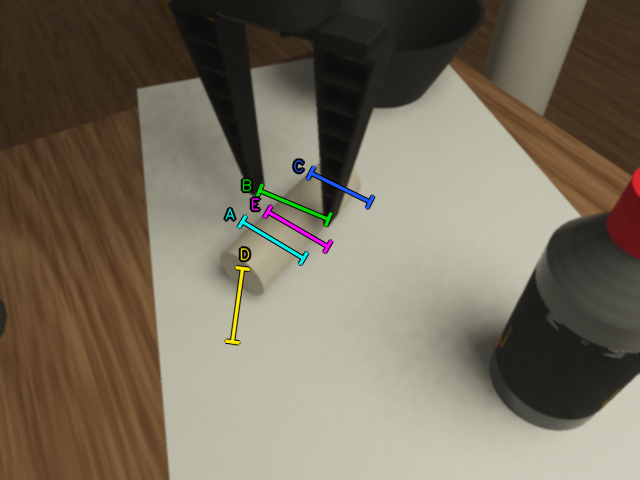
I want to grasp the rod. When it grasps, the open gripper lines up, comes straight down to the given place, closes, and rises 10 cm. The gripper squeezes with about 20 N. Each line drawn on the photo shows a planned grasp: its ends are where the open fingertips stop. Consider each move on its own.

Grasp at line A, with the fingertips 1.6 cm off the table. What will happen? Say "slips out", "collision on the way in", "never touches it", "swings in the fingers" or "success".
success

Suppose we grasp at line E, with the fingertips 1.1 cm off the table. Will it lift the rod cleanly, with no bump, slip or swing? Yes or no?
Yes

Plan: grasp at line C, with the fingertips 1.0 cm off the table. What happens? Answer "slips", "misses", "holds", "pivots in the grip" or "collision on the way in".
holds
